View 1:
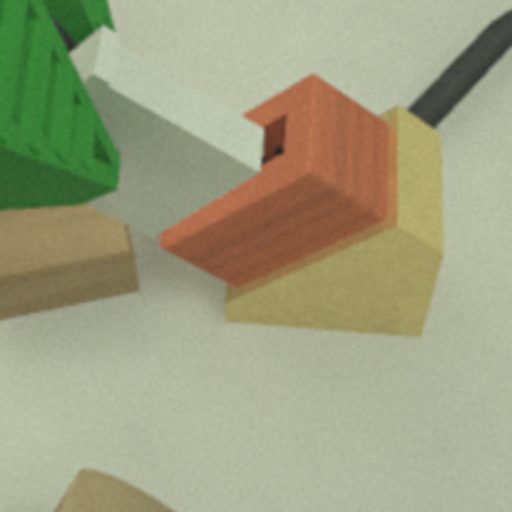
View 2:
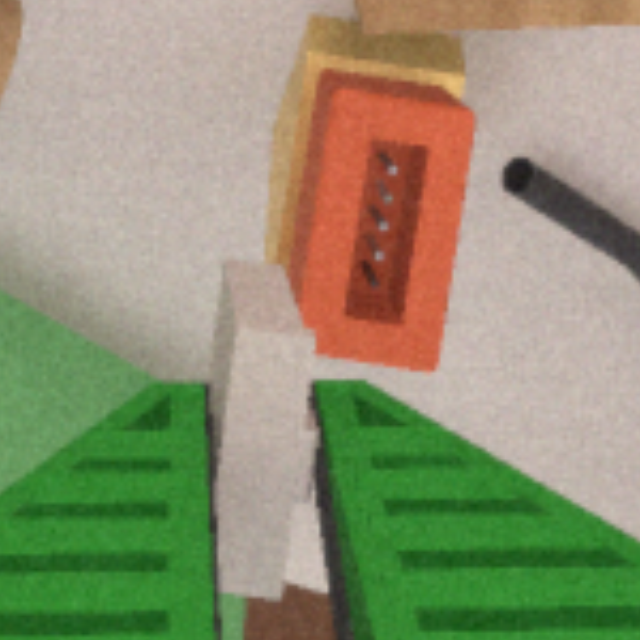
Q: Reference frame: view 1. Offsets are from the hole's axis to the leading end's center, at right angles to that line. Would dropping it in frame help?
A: No

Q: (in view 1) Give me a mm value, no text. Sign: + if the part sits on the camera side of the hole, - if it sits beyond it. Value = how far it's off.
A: 17.2

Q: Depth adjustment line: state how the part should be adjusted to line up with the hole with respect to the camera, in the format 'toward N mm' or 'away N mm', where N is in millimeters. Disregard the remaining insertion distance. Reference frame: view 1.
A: away 17.2 mm

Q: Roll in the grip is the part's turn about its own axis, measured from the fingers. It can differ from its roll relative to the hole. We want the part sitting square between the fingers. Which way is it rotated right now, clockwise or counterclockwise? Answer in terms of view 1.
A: Right now it's rotated clockwise, by 9°.

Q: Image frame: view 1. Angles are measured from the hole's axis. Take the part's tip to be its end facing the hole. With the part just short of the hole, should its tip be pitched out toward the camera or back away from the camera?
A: Back away from the camera

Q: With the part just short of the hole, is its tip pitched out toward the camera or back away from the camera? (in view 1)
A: Out toward the camera
